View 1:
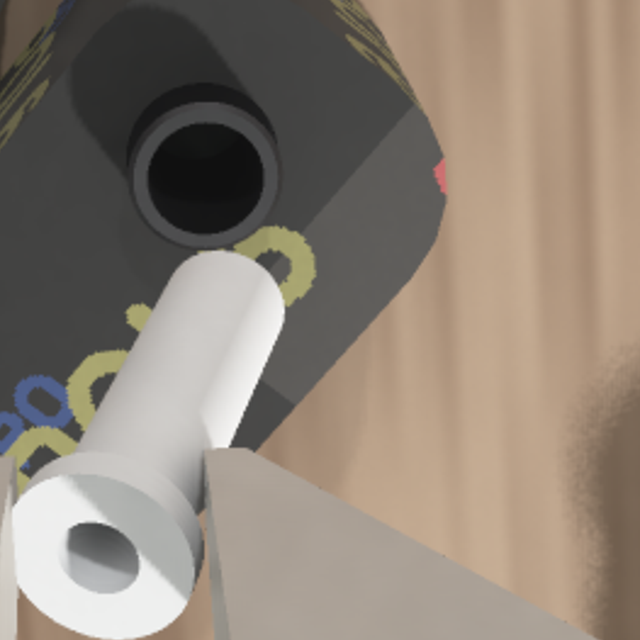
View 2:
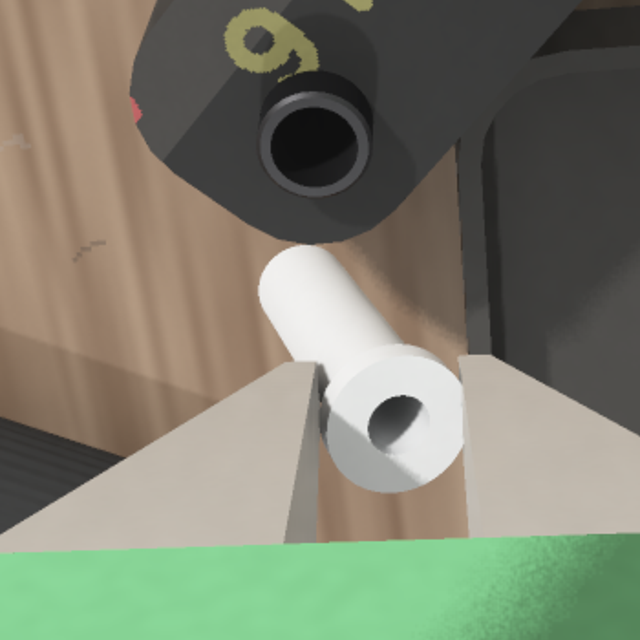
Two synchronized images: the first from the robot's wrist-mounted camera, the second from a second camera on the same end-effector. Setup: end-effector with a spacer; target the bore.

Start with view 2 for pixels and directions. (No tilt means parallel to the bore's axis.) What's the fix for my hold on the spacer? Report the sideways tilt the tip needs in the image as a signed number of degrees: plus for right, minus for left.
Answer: 15°

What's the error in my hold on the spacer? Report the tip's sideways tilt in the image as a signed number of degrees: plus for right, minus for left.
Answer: -15°

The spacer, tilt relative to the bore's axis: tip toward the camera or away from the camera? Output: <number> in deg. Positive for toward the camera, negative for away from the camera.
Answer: -10

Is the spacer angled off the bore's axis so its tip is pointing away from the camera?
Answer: Yes

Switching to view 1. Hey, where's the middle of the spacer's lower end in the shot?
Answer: x=224, y=304

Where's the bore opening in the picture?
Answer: x=205, y=179

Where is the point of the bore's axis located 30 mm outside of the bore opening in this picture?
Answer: x=228, y=330

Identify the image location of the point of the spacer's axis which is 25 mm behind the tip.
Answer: x=105, y=544

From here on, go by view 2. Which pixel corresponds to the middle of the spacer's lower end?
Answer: x=302, y=287

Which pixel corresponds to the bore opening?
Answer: x=314, y=147

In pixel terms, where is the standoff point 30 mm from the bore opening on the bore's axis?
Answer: x=300, y=308

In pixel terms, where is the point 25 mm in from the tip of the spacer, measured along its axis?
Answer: x=393, y=417

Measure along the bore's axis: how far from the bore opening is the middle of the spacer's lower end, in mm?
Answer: 26.3 mm

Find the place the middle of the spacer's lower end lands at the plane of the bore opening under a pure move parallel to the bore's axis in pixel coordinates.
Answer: x=314, y=150

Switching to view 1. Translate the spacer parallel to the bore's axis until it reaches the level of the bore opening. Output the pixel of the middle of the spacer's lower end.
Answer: x=205, y=175
